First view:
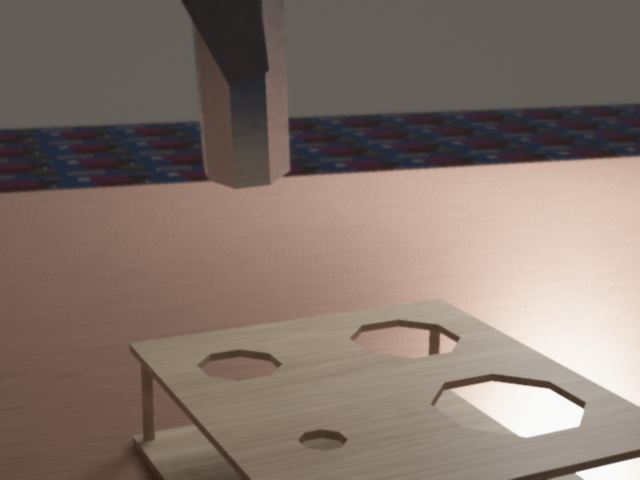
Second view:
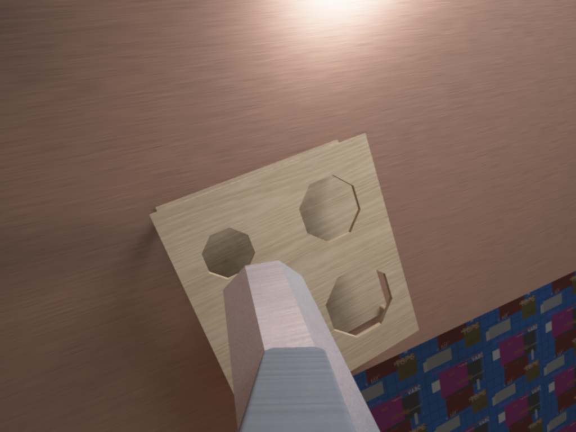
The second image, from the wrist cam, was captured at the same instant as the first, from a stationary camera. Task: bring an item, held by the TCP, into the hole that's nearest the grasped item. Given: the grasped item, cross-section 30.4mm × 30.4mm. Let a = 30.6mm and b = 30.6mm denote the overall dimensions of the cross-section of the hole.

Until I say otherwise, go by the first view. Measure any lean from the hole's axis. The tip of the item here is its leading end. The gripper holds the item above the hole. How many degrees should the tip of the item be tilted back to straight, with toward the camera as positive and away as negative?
+17°
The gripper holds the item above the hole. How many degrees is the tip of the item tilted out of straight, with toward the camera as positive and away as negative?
-17°
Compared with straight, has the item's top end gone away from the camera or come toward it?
Toward
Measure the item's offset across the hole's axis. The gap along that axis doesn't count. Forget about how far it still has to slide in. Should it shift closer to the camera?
Yes
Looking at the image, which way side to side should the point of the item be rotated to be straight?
Left
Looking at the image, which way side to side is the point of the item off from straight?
Right
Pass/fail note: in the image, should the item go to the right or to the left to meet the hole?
To the left
